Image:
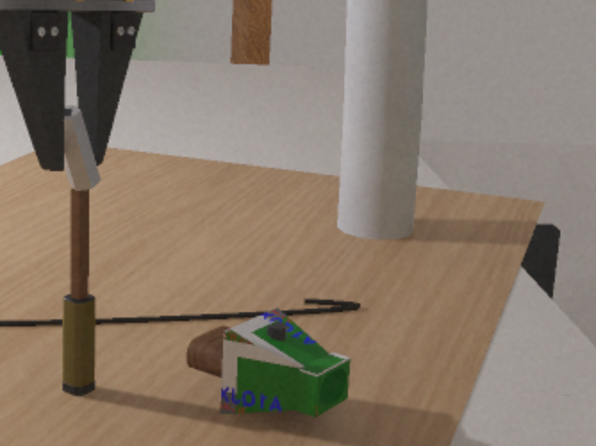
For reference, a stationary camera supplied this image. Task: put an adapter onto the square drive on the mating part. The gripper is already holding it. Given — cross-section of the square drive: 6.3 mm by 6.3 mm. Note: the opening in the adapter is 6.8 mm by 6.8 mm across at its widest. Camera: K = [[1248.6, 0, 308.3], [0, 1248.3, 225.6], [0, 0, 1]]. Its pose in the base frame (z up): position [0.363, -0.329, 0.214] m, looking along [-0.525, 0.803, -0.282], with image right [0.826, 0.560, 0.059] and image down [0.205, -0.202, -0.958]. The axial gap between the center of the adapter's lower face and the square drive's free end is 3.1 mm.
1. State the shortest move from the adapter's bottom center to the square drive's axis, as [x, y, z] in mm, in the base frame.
[-2.3, -1.1, 0.0]
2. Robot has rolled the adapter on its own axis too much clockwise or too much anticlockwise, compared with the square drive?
anticlockwise
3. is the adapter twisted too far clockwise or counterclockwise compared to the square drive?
counterclockwise
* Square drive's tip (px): (80, 189)
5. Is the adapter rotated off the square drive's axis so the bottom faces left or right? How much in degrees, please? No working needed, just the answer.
Right, 15°
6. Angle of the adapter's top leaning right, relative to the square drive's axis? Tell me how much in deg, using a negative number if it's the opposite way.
-15
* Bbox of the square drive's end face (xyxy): [70, 186, 90, 191]
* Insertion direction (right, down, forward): [-0.06, 0.96, 0.28]
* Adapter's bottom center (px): (85, 183)
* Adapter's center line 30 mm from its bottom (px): (68, 127)
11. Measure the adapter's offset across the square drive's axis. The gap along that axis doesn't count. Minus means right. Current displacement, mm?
-2.5 mm
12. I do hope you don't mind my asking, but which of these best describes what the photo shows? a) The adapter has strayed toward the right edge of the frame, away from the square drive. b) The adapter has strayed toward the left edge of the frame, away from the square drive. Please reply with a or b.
a
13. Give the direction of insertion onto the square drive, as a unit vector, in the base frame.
[0.00, 0.00, -1.00]
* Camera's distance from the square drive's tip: 58.8 cm
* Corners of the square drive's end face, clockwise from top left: (70, 188), (80, 186), (90, 189), (80, 191)
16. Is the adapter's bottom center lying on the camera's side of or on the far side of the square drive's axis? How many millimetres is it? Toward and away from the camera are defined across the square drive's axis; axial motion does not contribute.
Can't tell exactly from this view: probably between 4.0 mm to the camera's side and 10.0 mm to the far side. A closer look or another angle would help.
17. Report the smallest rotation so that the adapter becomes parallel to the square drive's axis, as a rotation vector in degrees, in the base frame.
[-22, 0, 0]
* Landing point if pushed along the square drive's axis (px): (85, 189)
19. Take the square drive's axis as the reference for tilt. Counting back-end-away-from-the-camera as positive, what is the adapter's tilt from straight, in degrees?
-16 degrees
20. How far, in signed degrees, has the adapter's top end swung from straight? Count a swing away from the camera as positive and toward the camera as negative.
-16°
